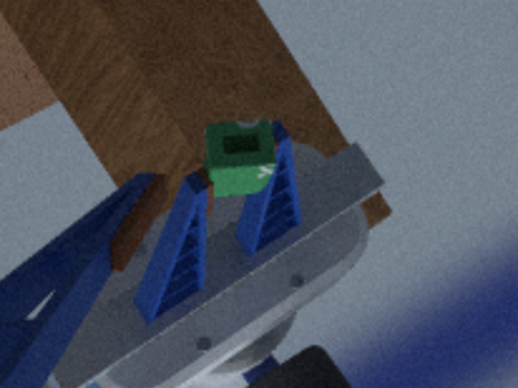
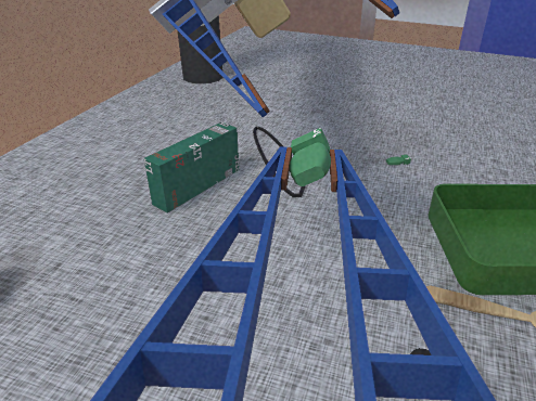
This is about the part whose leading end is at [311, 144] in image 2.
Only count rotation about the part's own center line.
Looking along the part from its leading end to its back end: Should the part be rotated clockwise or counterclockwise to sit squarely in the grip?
Counterclockwise
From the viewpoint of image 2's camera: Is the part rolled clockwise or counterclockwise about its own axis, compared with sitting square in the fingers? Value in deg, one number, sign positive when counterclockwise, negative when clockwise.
28
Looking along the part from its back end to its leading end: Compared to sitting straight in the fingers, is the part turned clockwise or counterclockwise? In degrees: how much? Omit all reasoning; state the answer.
Counterclockwise, 28 deg
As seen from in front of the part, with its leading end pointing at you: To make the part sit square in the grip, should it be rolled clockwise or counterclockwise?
Counterclockwise
